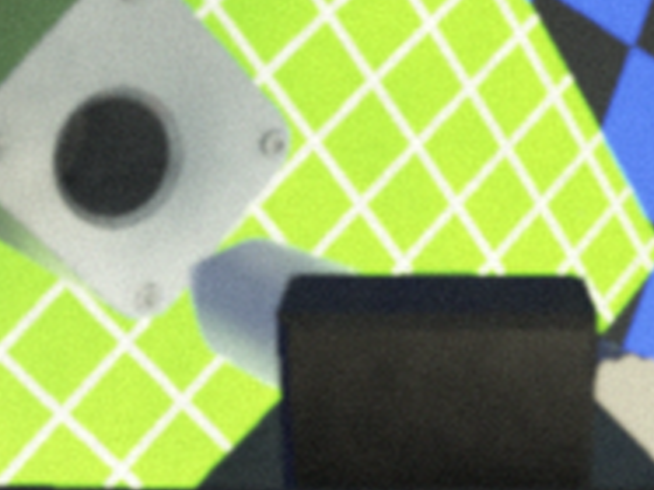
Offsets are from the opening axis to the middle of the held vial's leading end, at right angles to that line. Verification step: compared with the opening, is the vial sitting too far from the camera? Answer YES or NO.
YES
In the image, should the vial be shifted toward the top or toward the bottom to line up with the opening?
Toward the top
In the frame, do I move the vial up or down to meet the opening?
up
